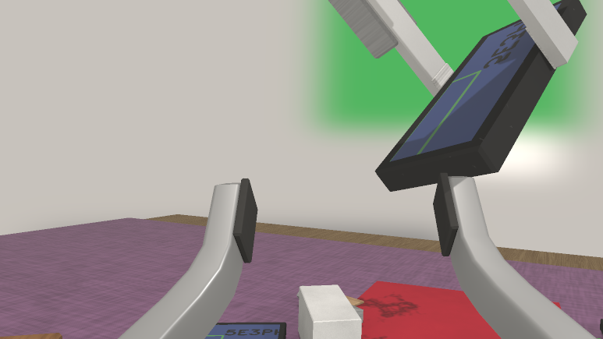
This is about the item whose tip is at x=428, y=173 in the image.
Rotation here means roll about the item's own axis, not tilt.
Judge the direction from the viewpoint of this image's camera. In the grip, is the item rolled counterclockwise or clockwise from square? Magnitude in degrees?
5° clockwise
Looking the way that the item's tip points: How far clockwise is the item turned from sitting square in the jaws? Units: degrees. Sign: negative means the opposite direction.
-5
